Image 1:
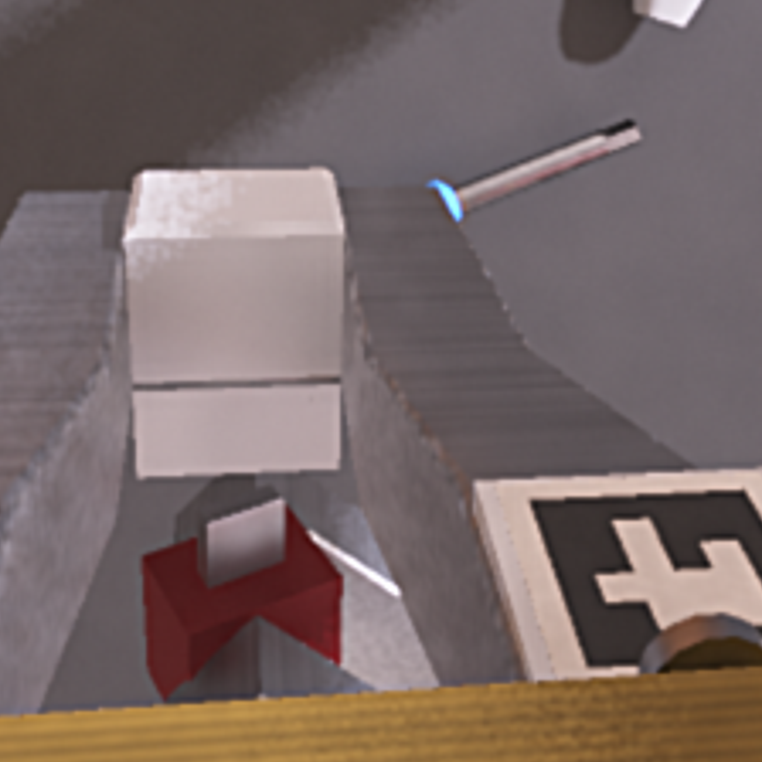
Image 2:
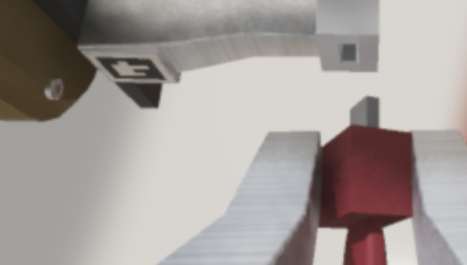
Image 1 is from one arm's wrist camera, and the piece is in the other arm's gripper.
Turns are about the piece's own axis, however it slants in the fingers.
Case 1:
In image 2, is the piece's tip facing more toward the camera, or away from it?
Away
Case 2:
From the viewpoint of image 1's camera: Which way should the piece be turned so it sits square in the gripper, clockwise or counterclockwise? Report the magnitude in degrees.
24° clockwise
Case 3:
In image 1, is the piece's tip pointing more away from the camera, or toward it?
Toward
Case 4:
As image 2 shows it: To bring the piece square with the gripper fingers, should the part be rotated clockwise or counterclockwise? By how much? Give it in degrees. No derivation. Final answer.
24° counterclockwise
